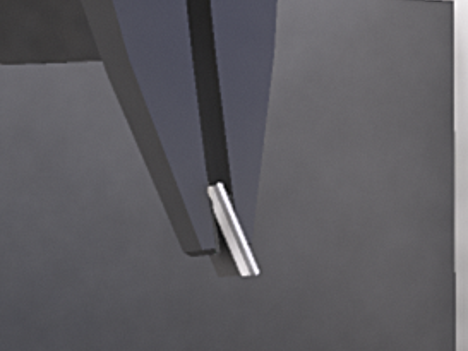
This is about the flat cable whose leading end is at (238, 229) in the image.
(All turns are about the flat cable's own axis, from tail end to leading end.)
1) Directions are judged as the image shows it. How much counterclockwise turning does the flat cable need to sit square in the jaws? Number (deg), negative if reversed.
-16

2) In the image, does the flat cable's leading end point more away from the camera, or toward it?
toward
